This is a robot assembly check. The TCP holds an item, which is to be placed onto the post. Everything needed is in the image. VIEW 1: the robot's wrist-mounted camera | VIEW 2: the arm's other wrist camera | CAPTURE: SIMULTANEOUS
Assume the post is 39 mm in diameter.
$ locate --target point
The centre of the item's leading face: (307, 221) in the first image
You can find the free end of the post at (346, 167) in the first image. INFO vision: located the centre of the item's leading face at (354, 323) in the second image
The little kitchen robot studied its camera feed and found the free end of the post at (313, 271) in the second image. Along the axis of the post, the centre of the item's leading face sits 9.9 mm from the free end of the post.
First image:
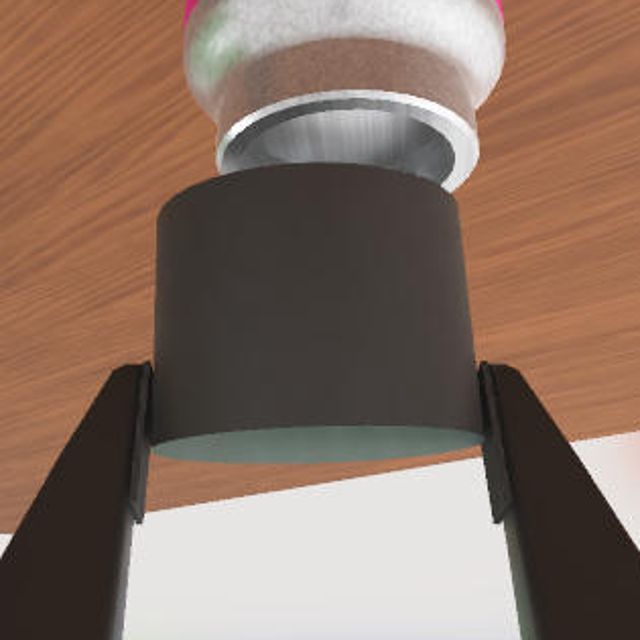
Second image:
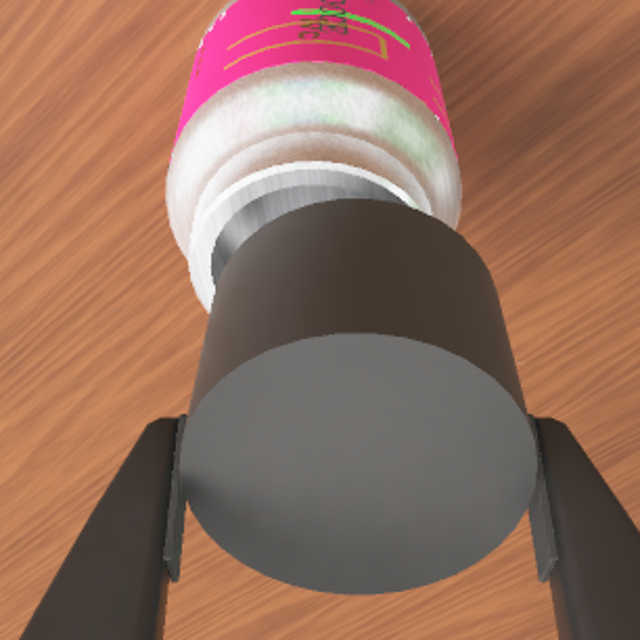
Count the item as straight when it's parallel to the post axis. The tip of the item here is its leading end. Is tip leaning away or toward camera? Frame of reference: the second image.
away
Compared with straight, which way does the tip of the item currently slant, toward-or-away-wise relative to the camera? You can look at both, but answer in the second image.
Away from the camera
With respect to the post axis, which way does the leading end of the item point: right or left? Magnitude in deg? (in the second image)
right, 1°
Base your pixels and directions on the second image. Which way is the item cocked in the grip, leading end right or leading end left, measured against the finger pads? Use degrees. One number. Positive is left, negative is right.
-2
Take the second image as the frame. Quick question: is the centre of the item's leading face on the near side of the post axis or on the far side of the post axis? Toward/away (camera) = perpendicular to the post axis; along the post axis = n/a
far side
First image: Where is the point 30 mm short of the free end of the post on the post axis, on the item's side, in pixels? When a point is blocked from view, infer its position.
(355, 365)
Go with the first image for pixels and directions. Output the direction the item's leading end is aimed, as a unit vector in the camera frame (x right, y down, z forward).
[-0.03, -0.92, 0.38]
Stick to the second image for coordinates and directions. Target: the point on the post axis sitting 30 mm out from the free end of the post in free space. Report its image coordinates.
(313, 415)
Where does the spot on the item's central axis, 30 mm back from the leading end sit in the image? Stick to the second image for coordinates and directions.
(357, 471)
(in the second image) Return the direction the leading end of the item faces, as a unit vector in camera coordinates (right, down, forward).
[0.03, -0.51, 0.86]
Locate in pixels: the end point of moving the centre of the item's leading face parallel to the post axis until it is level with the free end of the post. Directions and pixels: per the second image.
(352, 281)
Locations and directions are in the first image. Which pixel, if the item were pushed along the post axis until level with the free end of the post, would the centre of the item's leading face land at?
(306, 161)
